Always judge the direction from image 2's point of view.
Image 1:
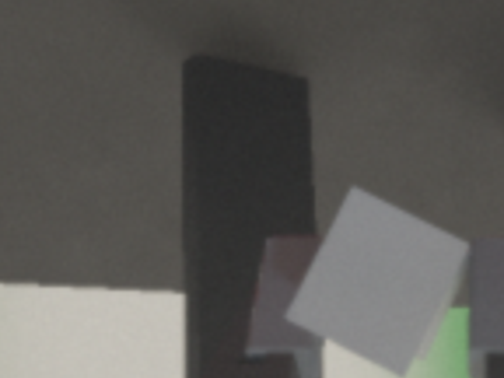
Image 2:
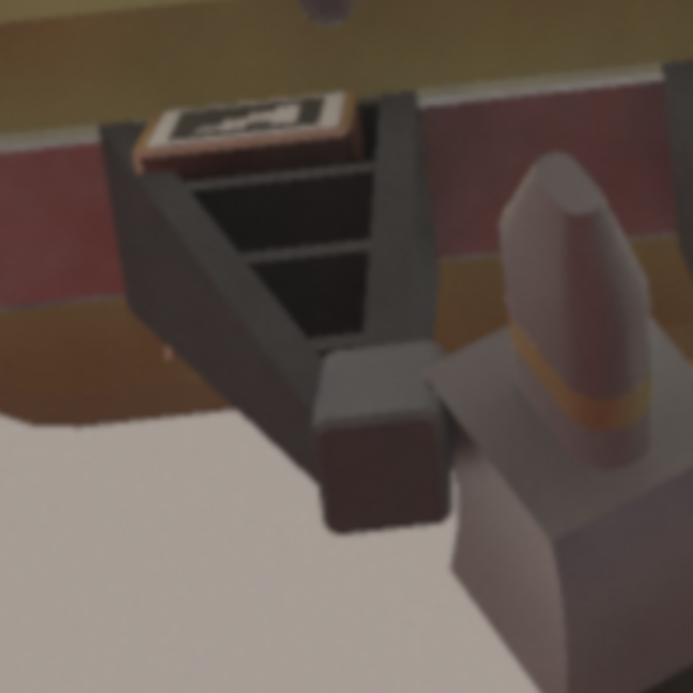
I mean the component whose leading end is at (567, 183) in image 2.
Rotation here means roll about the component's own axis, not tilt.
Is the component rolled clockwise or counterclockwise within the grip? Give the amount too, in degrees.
counterclockwise, 26°
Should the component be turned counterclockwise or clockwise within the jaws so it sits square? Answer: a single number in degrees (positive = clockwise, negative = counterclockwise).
26
